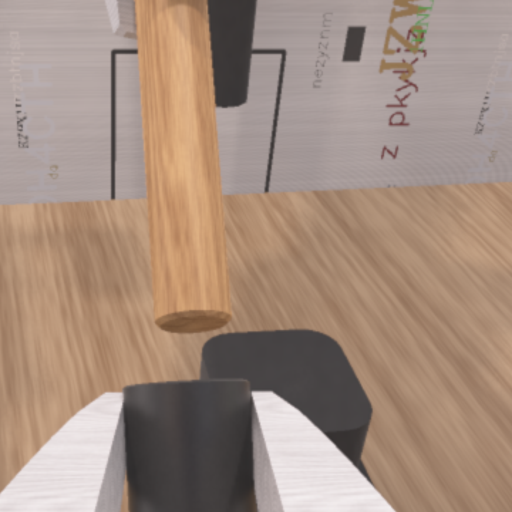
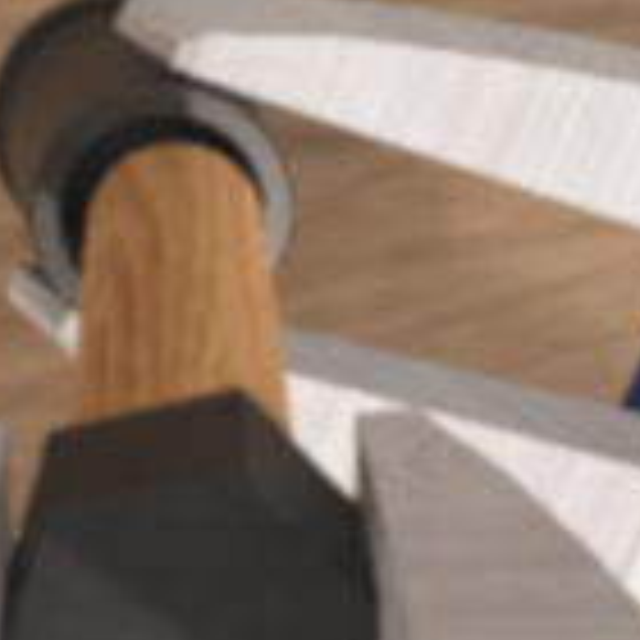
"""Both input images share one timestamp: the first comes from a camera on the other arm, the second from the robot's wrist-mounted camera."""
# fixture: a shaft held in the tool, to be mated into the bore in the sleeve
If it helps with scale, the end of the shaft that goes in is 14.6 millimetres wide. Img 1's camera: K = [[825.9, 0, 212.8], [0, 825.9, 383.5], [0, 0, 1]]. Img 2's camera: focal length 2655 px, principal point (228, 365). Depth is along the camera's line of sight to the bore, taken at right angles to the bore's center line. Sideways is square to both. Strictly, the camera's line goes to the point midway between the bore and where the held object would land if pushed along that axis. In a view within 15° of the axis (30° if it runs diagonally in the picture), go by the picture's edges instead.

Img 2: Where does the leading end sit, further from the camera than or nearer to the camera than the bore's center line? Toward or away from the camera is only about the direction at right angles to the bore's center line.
nearer

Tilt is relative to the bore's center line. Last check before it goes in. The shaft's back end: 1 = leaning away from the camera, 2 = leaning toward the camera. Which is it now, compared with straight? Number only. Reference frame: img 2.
2

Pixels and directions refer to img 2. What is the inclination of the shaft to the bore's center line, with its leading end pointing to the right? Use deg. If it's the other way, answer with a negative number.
6

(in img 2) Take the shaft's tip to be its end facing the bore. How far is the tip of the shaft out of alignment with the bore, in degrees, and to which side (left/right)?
6 degrees, right
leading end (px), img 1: (193, 325)
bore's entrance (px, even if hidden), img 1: (186, 383)
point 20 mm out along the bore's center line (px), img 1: (180, 276)
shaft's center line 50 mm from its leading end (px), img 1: (176, 80)
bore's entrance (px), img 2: (162, 215)
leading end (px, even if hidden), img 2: (175, 227)
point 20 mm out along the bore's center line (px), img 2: (193, 286)
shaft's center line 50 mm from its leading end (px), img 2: (180, 424)
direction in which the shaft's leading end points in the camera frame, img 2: [-0.03, -0.31, 0.95]
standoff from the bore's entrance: 11 mm
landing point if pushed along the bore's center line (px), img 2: (159, 190)
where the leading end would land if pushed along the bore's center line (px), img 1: (196, 383)

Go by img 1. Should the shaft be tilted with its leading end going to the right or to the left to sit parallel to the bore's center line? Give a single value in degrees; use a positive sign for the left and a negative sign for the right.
1
